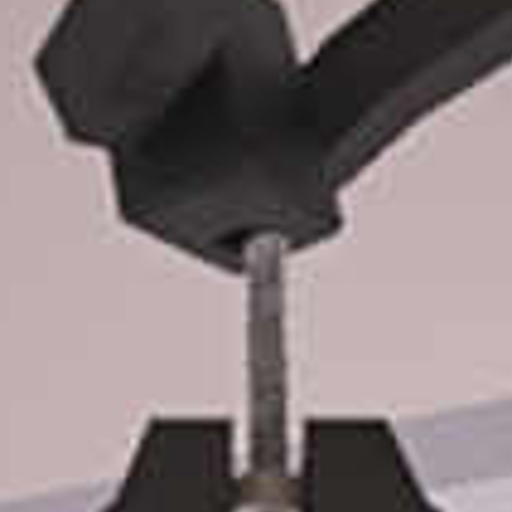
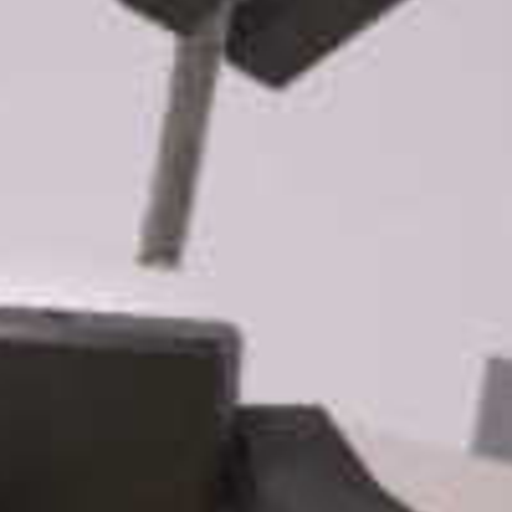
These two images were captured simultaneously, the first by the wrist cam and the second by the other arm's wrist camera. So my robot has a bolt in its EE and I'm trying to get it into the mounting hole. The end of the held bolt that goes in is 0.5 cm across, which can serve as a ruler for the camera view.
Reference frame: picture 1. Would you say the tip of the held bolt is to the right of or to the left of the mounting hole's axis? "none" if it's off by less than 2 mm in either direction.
right
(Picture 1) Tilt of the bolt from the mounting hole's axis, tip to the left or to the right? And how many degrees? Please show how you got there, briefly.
Tip at (266, 241)
30 mm back along its center line: (268, 488)
If it were straight, that would be at (322, 482)
The difference has a component of 54.2 px to the left
At about 8.87 px/mm, that's 54.2 / 8.87 = 6.1 mm
Its tail end leans asin(6.1 / 30) = 12° that way, so its tip points to the right
=> 12 degrees right
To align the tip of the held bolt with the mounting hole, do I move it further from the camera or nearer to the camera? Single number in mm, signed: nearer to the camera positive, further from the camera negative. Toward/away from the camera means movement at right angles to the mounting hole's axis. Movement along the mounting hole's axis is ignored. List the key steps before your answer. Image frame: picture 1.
Picture 1: tip at (266, 241), mounting hole at (241, 240)
Picture 2: tip at (158, 267), mounting hole at (72, 316)
Let g be the gap along the axis, d the offset away from picture 1's camera, and s the offset to the right in picture 1
s ≈ 3.1 mm
In picture 1 it looks 0.7 mm out along the axis: 0.92 g + 0.4 d = 0.7
In picture 2 it looks 8.1 mm across the axis (right is positive): -0.79 d - 0.61 s = 8.1
Solving: g = 6.3 mm, d = -12.6 mm
=> -12.6
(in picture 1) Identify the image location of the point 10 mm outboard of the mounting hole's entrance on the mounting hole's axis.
(257, 309)
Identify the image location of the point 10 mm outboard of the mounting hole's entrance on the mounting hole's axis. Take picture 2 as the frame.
(77, 221)
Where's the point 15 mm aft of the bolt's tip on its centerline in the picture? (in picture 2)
(186, 119)
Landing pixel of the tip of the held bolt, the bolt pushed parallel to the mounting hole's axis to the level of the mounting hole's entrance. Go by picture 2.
(154, 331)
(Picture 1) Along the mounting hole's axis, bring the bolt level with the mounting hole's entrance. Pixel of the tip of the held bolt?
(255, 195)
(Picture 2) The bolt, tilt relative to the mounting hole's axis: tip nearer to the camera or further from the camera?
nearer
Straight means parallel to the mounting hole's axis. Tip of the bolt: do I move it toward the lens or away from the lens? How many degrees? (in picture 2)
Away from the lens, 9°
